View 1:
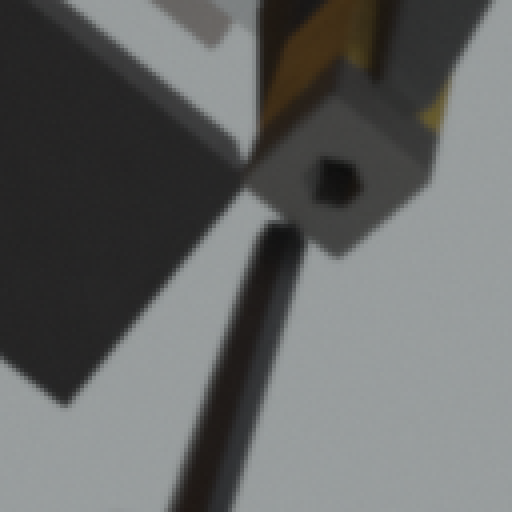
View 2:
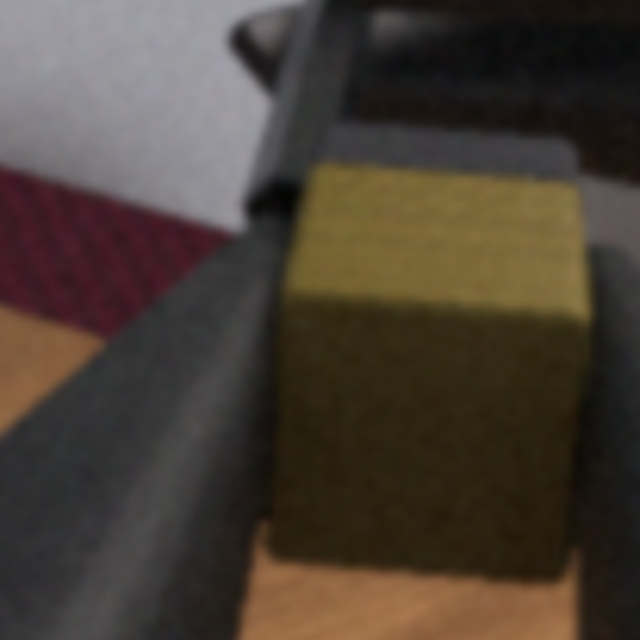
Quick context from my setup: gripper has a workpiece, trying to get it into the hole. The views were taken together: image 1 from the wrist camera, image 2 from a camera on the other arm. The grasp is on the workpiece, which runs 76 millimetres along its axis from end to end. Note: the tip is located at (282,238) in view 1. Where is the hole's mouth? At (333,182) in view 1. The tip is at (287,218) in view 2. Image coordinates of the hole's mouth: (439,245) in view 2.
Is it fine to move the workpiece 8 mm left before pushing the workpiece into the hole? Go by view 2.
Not yet. That move goes the wrong way. Roll the workpiece 11.0 degrees clockwise, as seen from its tail end. Shift the workpiece 8 mm right. Then guide it straight in.
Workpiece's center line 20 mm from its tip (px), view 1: (237,386)
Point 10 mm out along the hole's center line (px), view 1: (313,252)
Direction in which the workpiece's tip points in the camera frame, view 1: [0.23, -0.65, 0.73]
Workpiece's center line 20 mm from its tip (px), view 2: (316,104)
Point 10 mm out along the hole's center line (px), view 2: (444,182)
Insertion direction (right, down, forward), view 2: [-0.05, 0.25, -0.97]
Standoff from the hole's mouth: 0 mm
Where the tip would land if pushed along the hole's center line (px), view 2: (287,219)
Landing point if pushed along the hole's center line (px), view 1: (282,237)
